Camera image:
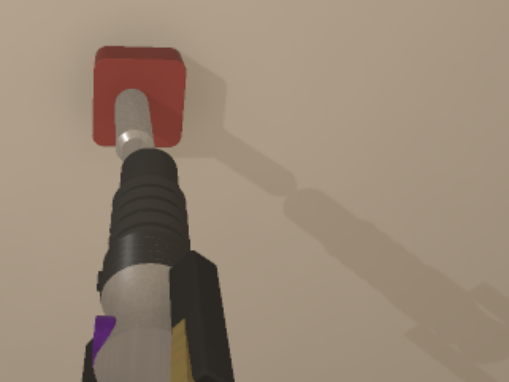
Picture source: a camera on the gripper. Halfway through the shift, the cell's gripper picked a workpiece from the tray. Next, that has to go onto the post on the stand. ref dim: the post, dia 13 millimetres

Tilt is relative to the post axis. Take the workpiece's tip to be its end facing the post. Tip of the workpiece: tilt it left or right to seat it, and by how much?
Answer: Left by 4°
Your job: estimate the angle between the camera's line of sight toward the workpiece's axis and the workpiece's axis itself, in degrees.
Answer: 36°
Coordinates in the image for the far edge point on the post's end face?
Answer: (136, 162)
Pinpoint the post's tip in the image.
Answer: (135, 150)
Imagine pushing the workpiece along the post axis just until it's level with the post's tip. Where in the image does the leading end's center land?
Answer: (148, 165)
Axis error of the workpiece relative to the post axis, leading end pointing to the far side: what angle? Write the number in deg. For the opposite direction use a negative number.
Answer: -4
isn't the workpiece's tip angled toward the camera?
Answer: yes
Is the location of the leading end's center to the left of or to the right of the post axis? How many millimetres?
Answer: right, 4 mm
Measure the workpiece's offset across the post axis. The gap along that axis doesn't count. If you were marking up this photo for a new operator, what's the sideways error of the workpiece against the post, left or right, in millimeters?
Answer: Right, 4 mm
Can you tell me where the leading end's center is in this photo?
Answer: (149, 171)
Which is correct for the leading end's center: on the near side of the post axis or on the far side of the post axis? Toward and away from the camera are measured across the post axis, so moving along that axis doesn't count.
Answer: far side
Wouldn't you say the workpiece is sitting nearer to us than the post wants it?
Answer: No
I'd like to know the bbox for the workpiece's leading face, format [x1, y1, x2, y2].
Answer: [121, 147, 177, 194]
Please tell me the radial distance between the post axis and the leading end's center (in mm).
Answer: 7 mm
